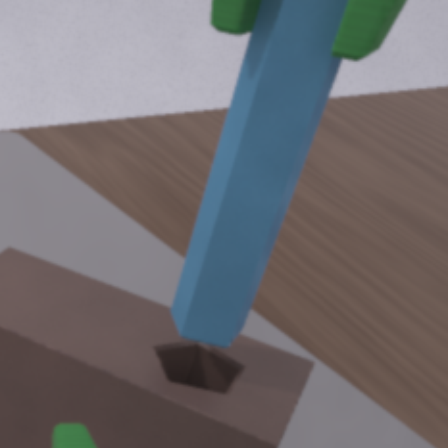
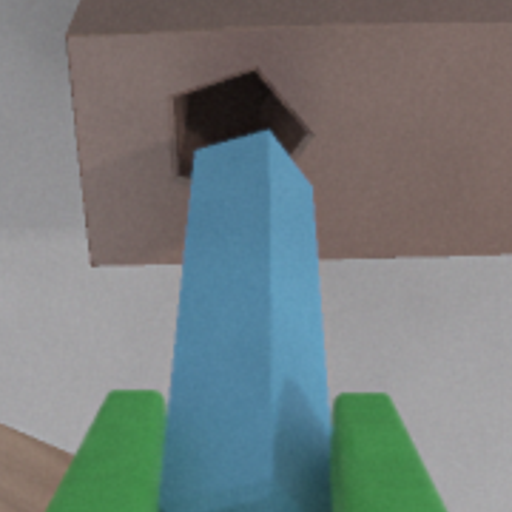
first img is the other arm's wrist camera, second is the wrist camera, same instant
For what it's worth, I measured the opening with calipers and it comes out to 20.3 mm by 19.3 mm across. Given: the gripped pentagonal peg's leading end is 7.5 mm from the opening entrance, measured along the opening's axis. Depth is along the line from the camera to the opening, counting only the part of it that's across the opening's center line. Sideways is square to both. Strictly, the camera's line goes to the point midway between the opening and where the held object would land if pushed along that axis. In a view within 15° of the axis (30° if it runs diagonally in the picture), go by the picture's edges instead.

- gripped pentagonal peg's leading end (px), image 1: [204, 329]
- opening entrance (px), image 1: [198, 364]
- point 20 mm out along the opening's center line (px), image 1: [223, 291]
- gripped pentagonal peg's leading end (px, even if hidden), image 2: [247, 182]
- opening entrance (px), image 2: [234, 138]
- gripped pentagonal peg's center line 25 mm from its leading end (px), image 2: [245, 271]
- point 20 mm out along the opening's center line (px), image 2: [231, 200]
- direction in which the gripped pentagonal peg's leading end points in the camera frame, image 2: [0.00, -0.52, 0.86]
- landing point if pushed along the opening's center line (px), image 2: [248, 159]
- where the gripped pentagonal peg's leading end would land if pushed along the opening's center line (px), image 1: [196, 355]
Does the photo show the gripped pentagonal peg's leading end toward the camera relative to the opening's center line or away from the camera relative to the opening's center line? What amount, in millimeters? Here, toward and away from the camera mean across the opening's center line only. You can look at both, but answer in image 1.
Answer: away, 3.8 mm
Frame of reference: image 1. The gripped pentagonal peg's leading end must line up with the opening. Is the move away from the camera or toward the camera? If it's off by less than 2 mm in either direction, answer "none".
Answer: toward
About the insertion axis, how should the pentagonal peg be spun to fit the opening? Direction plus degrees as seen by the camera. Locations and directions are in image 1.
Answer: CCW 3°
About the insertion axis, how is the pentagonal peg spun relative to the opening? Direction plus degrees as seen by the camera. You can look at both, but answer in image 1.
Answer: CW 3°
